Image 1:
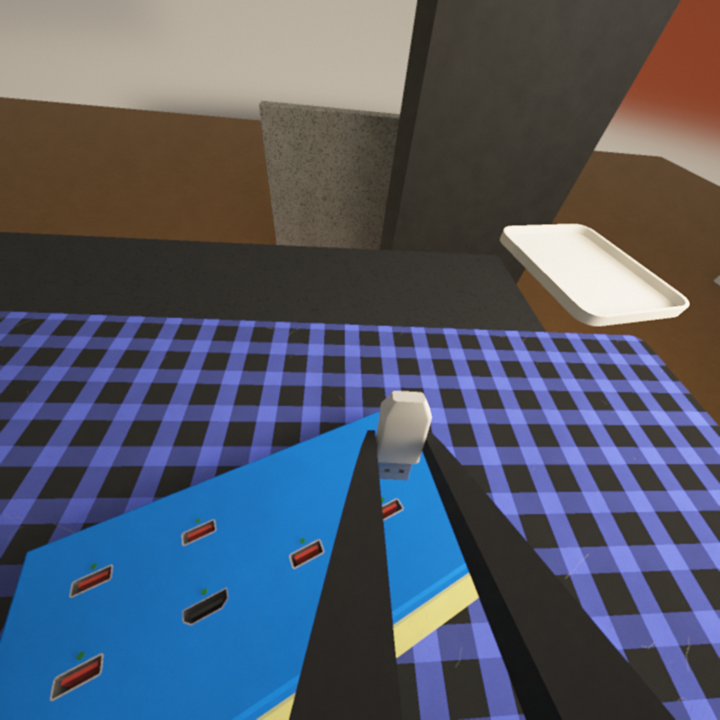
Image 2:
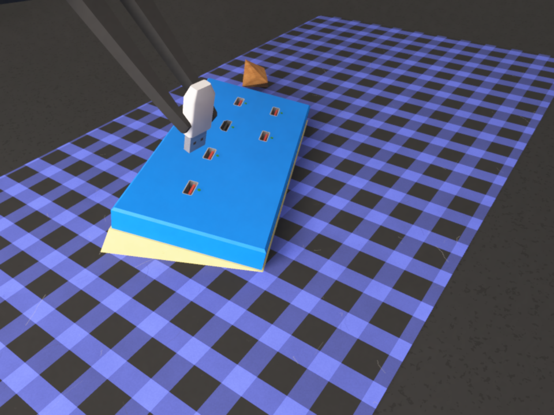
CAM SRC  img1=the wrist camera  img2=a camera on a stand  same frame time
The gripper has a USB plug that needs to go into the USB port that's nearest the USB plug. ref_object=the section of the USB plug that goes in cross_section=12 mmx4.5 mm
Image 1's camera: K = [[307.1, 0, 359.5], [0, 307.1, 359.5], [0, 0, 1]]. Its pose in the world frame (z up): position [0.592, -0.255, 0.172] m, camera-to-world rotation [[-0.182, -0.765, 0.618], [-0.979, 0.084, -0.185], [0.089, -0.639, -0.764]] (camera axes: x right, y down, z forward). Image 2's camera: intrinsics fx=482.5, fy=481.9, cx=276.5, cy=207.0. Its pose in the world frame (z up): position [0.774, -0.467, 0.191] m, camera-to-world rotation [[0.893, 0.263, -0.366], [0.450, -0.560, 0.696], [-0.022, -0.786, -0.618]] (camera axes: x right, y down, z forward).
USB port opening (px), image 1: (388, 510)
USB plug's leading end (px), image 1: (391, 474)
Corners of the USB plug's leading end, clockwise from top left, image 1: (376, 469), (406, 470), (407, 480), (376, 479)
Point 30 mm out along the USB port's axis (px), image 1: (392, 473)
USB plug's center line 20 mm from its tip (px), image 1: (399, 440)
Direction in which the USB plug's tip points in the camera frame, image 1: [-0.07, 0.82, 0.57]
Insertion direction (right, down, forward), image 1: [0.01, 0.78, 0.63]
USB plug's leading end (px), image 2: (194, 147)
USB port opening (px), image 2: (190, 187)
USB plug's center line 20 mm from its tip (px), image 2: (197, 117)
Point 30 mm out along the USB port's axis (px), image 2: (194, 145)
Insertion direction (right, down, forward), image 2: [-0.19, 0.75, 0.64]
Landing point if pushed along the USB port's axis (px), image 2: (190, 187)
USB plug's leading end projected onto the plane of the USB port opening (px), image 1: (388, 510)
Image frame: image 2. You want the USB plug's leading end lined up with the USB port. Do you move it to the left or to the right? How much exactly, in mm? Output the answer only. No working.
0.1 mm left
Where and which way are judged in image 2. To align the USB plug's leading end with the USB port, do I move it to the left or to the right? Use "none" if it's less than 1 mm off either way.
none
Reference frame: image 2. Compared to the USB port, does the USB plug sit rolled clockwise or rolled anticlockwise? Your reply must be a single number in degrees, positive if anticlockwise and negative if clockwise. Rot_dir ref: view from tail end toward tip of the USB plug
-27
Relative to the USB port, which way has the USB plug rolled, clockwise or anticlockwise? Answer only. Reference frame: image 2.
Clockwise
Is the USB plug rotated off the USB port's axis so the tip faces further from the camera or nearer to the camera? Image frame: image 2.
Further
